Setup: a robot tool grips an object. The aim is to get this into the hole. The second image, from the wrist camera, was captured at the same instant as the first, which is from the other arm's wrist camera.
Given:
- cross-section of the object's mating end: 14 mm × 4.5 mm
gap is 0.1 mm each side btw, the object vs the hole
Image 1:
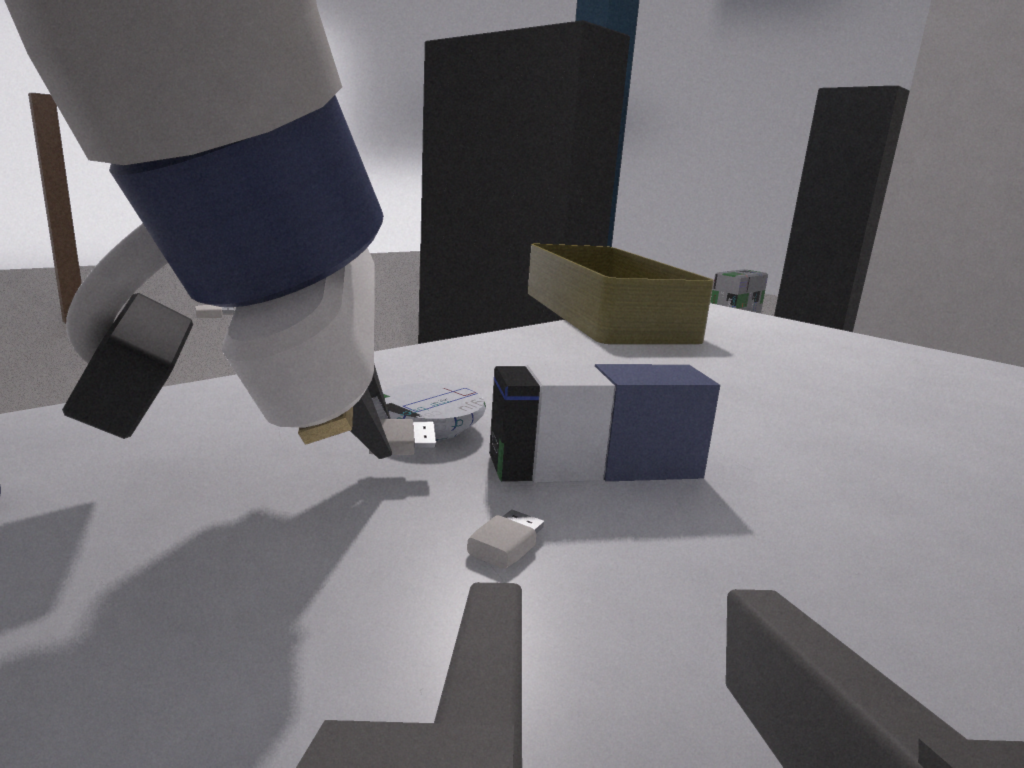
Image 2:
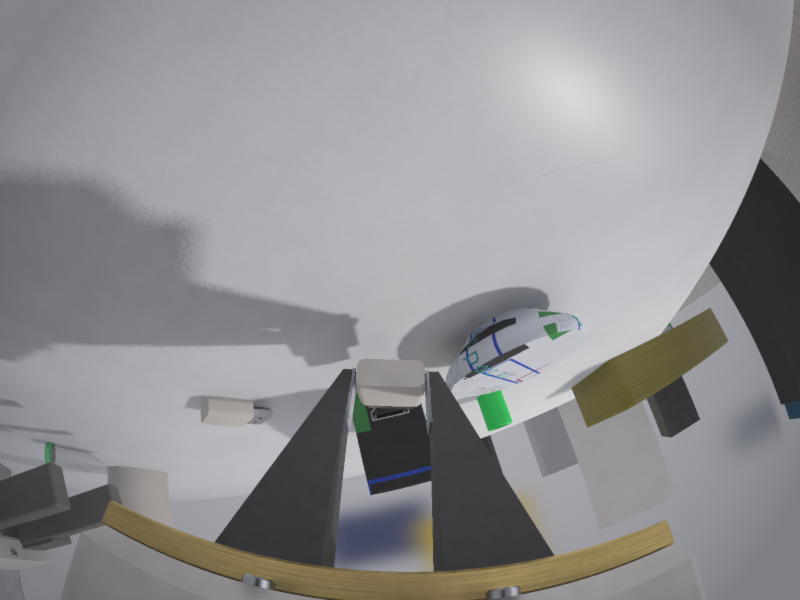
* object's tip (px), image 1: (434, 436)
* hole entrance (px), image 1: (495, 443)
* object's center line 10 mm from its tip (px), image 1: (411, 436)
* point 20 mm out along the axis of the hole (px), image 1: (450, 443)
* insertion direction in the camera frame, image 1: [0.98, 0.00, 0.21]
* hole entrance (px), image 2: (389, 410)
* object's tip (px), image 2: (391, 402)
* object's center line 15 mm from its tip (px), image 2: (390, 388)
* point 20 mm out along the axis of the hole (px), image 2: (388, 396)
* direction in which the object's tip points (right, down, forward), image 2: [-0.02, 0.54, 0.84]
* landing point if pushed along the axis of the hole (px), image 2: (391, 419)
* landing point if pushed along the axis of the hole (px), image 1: (495, 435)

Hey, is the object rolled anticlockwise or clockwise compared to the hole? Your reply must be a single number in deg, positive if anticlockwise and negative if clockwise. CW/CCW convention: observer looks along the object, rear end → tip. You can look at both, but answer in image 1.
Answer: -15.4

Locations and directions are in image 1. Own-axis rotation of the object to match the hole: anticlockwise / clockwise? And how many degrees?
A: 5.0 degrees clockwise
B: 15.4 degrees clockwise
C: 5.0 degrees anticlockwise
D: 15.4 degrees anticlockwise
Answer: D

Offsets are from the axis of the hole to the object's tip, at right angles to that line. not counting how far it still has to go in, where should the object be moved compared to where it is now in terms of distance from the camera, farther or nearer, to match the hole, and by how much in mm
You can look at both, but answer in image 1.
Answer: farther, 1.4 mm

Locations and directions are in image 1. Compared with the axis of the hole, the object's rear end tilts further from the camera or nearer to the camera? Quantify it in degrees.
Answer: 0.0 degrees

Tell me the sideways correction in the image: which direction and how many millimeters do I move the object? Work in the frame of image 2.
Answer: Left, 1.0 mm
